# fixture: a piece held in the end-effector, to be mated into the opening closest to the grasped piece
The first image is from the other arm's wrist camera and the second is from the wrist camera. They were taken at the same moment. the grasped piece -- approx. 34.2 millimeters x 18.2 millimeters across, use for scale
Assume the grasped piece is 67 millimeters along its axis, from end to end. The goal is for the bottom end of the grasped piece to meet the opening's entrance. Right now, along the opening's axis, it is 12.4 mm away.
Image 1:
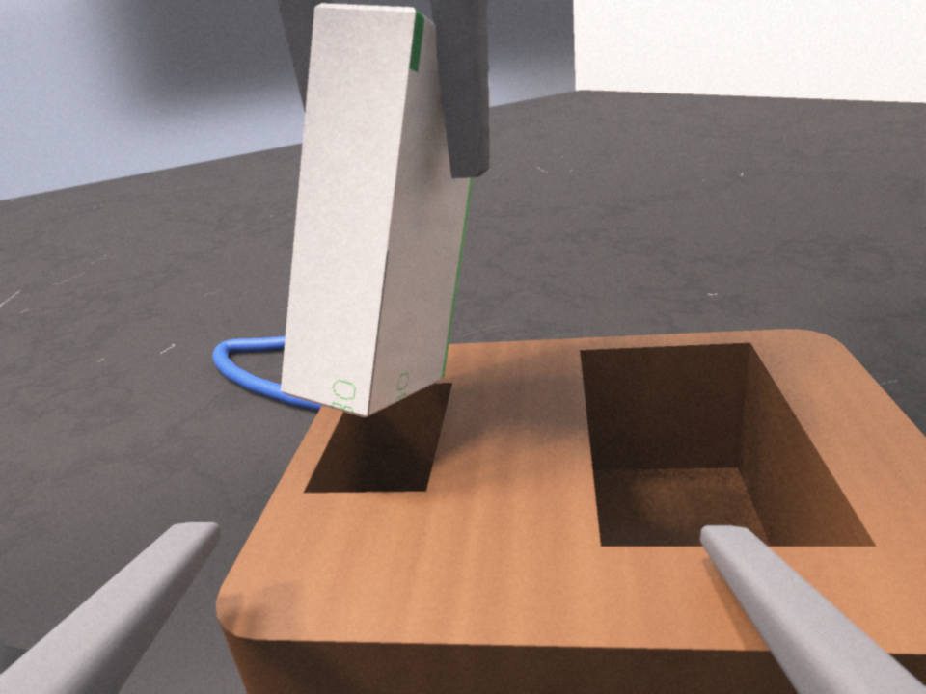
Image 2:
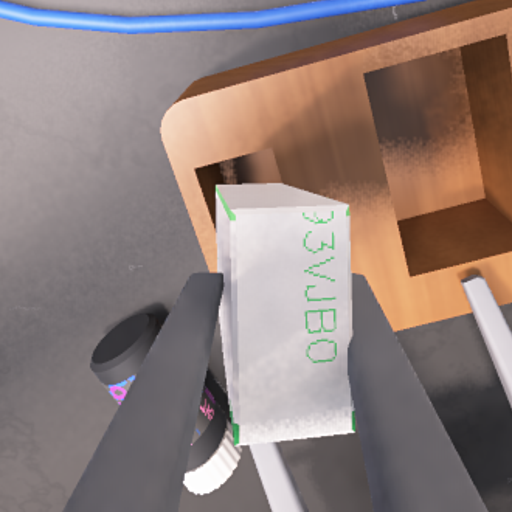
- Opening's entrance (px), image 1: (386, 431)
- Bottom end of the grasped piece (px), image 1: (369, 387)
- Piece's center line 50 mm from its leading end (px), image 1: (400, 133)
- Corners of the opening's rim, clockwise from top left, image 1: (355, 386), (452, 382), (426, 491), (302, 493)
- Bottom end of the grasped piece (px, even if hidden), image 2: (249, 244)
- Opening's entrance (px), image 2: (251, 217)
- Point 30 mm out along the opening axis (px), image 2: (247, 270)
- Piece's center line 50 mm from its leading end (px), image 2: (276, 292)
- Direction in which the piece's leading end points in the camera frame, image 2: [-0.16, 0.04, 0.99]
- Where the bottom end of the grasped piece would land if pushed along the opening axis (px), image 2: (250, 224)
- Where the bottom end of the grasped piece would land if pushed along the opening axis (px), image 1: (379, 437)
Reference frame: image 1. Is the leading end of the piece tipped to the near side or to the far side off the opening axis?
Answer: Near side
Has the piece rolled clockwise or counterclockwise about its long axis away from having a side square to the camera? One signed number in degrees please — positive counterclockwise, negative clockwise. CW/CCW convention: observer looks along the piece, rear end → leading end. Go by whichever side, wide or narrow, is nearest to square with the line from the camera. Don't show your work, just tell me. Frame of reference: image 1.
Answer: -27.8
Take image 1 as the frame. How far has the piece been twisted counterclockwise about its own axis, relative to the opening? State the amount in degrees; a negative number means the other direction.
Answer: -15.9
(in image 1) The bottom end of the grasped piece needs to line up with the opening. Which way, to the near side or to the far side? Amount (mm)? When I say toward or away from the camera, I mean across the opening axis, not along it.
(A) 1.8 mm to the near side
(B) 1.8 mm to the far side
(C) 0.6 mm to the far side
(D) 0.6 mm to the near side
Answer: B
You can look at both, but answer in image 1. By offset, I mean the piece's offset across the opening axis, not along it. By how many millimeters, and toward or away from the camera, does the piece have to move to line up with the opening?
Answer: 1.8 mm away from the camera.
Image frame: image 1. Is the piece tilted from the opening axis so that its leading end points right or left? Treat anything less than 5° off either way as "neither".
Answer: Left
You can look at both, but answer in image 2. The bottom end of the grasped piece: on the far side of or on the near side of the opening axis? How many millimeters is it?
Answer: Far side, 2.4 mm
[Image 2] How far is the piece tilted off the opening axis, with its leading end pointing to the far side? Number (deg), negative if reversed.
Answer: +19.0
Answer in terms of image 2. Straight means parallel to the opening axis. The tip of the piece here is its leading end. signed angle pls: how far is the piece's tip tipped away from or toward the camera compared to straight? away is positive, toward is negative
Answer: +19.0°
